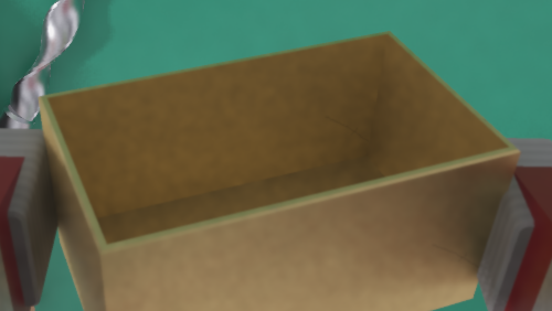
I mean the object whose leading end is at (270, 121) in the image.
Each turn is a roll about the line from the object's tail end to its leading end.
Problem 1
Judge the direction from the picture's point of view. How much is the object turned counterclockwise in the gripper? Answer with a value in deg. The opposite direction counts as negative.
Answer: 22

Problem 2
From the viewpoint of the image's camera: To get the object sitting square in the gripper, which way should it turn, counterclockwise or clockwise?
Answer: Clockwise

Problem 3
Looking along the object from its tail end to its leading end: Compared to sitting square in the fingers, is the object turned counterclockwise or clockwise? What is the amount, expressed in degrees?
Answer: Clockwise, 22°

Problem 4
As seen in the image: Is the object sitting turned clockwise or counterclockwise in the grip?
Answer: Counterclockwise
